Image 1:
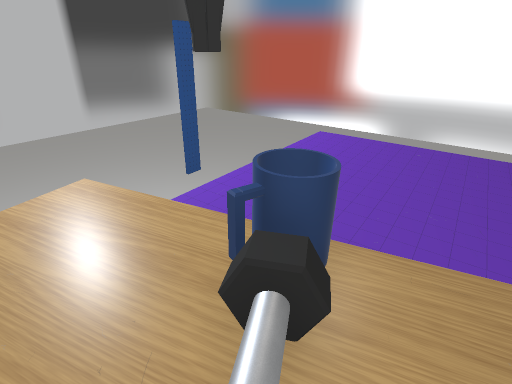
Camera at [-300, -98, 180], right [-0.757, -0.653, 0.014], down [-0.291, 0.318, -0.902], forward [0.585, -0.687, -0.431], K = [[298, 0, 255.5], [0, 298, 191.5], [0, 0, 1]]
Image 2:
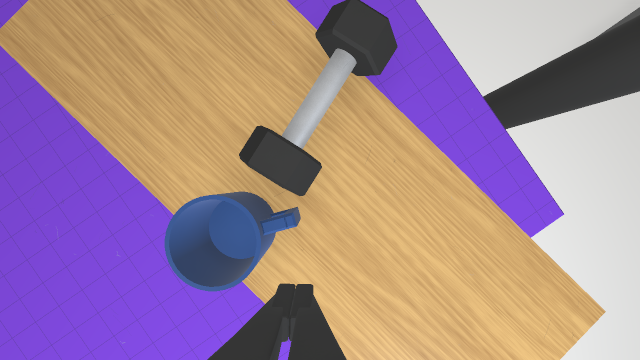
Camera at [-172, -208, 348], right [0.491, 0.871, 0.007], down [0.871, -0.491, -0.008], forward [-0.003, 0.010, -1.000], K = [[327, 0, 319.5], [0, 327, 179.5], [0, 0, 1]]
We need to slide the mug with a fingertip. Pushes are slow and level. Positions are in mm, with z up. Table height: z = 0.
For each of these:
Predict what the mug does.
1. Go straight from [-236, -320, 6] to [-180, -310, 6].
It slides, and turns counterclockwise by about 10° (seen from above).
